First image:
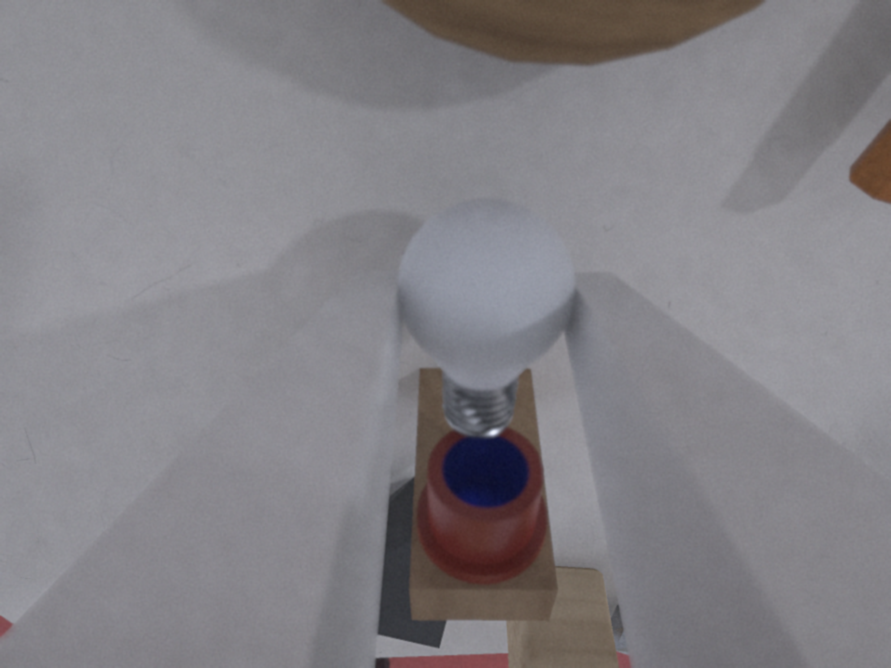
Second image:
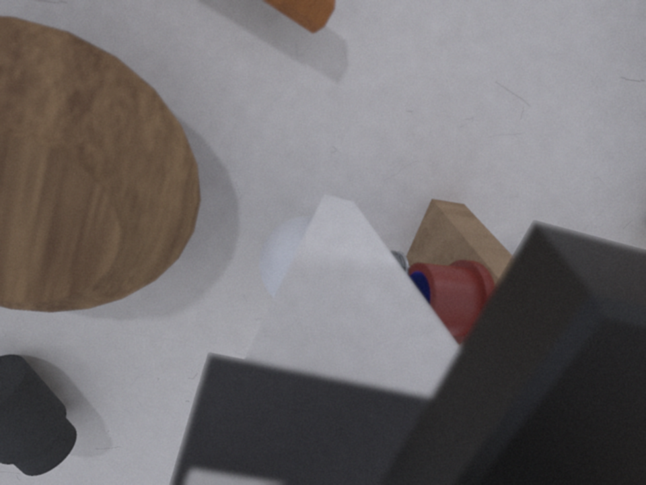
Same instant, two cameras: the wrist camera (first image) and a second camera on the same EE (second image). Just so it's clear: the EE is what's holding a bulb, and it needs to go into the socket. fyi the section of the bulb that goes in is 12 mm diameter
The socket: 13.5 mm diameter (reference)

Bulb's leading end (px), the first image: (478, 410)
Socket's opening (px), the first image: (485, 468)
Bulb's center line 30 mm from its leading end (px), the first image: (486, 267)
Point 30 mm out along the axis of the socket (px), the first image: (497, 328)
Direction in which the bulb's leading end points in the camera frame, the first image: [0.00, 0.72, 0.70]
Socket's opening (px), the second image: (415, 297)
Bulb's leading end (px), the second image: (398, 272)
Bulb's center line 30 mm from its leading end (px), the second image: (293, 262)
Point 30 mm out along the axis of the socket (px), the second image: (303, 288)
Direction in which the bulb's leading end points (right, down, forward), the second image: [0.94, 0.11, 0.32]
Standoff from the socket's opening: 0.2 mm
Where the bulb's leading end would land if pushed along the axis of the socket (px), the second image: (399, 272)
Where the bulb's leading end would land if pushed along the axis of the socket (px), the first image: (478, 411)
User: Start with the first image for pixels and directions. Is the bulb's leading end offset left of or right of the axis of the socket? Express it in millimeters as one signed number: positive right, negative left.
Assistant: -1.8
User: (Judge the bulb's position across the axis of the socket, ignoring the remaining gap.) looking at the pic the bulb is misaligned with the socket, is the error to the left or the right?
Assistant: to the left
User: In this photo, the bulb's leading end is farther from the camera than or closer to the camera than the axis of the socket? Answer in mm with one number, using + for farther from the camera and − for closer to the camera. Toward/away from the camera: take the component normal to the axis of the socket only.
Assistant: 11.2
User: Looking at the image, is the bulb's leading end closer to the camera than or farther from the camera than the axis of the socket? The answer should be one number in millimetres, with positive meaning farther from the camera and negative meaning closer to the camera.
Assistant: 11.2
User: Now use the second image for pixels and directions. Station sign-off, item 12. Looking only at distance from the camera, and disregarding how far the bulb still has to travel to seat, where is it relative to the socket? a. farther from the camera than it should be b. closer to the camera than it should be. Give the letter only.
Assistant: a
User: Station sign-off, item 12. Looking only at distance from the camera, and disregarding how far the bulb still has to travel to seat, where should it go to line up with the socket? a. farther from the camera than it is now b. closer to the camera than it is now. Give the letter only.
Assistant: b
